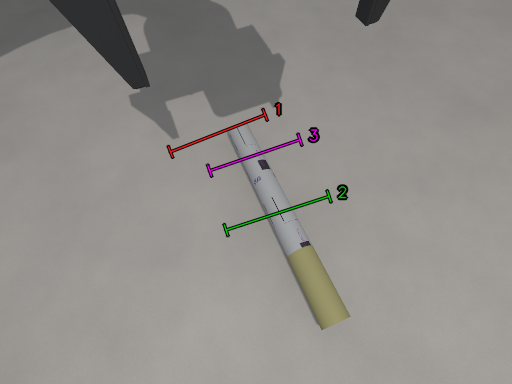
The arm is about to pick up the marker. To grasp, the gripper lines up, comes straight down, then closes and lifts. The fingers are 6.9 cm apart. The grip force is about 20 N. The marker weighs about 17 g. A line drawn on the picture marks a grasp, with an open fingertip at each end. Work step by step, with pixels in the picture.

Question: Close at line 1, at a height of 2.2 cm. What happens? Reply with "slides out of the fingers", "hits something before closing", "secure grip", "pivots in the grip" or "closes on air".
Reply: Open fingertips: [170, 151] and [265, 114]
Way in: clear.
Between the pads: nothing. They close 0.5 cm short of it.
Answer: closes on air
